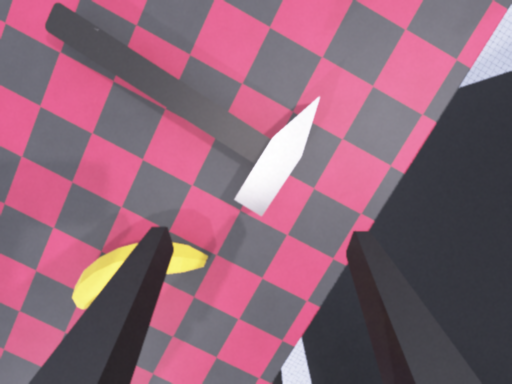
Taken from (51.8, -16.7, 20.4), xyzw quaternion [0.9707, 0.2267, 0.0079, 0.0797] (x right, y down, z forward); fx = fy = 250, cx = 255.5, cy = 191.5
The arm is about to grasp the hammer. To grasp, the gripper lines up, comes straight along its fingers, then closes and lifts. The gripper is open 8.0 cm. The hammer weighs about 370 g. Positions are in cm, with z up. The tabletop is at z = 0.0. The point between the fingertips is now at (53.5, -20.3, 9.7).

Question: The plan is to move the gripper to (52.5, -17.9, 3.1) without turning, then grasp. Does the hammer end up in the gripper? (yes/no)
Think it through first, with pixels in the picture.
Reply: Open fingertips: (205, 169) and (321, 171)
Their height above the table: 3.1 cm
Way in: clear.
Between the pads: nothing. They close 0.4 cm short of it.
Answer: no

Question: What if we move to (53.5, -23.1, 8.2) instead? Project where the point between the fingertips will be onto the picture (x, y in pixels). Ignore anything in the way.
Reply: (235, 276)

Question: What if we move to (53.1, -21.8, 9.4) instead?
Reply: (239, 261)

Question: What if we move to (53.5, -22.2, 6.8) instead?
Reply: (244, 250)

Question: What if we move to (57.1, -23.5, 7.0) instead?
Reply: (292, 297)

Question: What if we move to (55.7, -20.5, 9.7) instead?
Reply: (301, 266)

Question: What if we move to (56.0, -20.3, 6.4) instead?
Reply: (298, 238)

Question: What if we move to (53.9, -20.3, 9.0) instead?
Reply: (267, 237)

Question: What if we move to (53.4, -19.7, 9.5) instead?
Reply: (265, 226)
